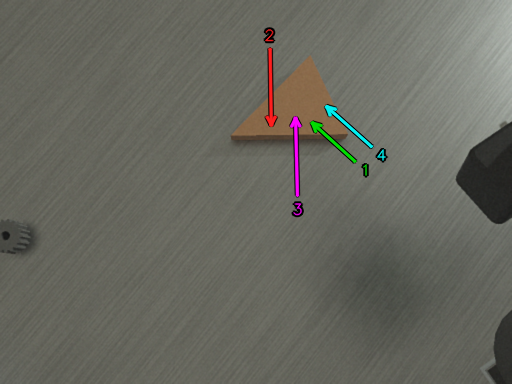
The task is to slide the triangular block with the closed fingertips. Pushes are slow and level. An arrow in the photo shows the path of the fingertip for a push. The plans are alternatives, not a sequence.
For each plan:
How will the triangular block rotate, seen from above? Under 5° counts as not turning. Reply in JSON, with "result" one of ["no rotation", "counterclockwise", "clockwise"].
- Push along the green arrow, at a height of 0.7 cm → {"result": "counterclockwise"}
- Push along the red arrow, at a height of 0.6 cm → {"result": "counterclockwise"}
